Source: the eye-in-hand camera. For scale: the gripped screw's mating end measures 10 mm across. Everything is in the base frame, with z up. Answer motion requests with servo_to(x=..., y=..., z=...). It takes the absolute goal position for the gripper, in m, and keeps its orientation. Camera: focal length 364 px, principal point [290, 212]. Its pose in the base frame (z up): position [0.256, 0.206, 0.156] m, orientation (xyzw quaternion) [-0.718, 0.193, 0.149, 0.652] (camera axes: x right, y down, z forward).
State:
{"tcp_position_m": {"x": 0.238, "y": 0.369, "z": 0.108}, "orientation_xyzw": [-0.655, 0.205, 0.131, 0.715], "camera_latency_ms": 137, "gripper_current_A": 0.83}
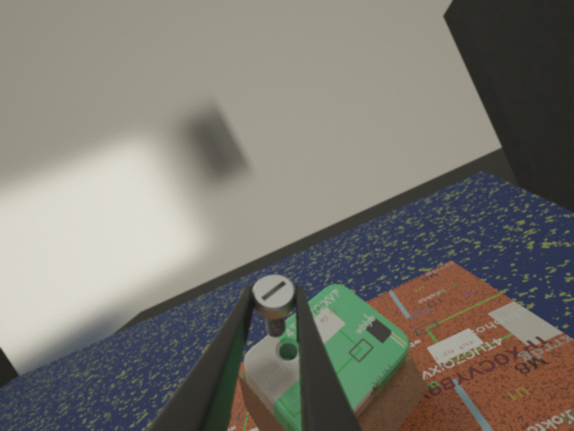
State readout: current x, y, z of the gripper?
{"x": 0.238, "y": 0.369, "z": 0.108}
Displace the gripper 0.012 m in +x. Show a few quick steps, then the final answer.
Now at {"x": 0.238, "y": 0.369, "z": 0.108}
Move by {"x": 0.012, "y": 0.000, "z": 0.000}
x: 0.238 + 0.012 = 0.250
y: 0.369 + 0.000 = 0.369
z: 0.108 + 0.000 = 0.108
Answer: servo_to(x=0.250, y=0.369, z=0.108)
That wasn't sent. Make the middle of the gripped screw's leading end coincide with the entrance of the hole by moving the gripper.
servo_to(x=0.235, y=0.389, z=0.086)
